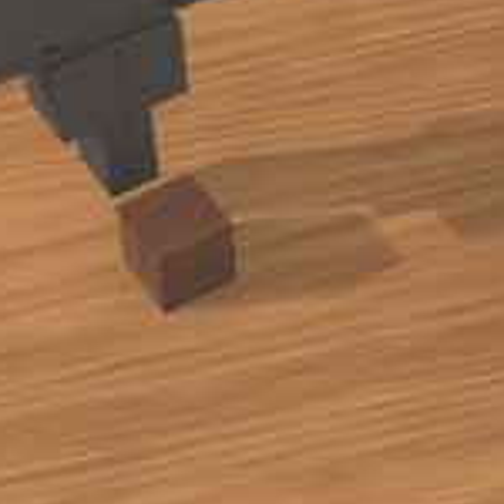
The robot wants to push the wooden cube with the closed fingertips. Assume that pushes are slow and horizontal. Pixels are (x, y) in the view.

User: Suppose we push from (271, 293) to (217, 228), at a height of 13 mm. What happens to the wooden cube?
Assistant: It slides, and turns counterclockwise by about 35° (seen from above).
